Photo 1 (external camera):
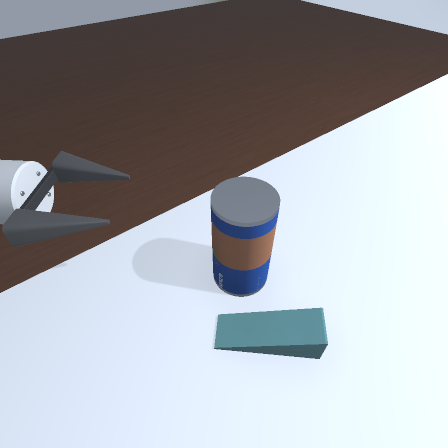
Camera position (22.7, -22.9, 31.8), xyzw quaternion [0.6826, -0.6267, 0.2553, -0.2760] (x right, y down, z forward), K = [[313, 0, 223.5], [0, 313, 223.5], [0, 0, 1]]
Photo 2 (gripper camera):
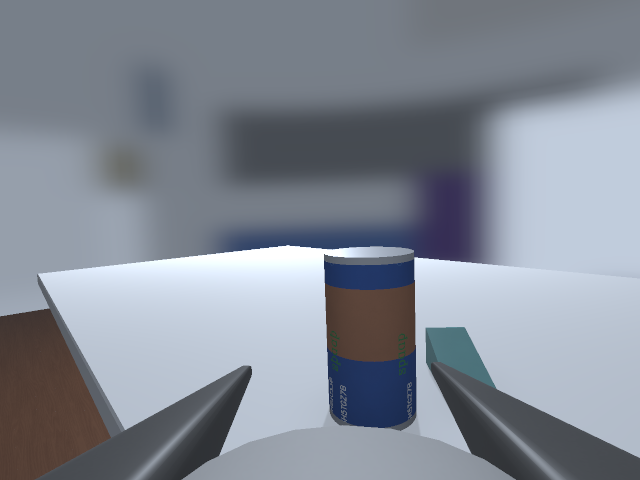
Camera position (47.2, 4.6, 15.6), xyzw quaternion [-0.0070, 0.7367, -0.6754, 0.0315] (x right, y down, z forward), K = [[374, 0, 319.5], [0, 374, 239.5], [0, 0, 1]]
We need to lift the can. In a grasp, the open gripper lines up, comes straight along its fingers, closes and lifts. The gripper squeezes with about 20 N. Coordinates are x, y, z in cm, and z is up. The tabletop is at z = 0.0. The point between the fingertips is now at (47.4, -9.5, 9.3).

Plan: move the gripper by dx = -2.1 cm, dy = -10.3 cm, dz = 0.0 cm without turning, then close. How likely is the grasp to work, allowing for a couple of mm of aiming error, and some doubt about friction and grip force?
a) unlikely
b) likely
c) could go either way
a

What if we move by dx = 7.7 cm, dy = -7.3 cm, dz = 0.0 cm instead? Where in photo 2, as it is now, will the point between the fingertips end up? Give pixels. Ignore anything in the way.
(211, 317)

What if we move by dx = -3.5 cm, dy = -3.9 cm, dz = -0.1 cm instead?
(412, 335)
